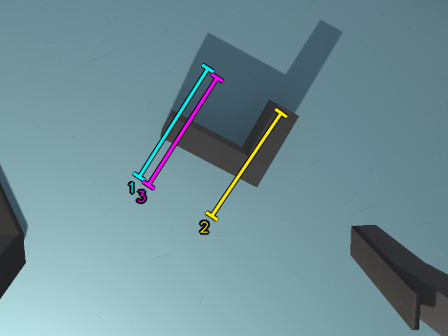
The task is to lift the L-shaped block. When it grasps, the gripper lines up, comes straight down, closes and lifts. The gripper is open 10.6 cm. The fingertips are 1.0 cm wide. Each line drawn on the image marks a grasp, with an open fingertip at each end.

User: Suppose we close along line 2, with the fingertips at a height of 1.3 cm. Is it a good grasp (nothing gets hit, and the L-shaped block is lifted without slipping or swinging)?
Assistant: No
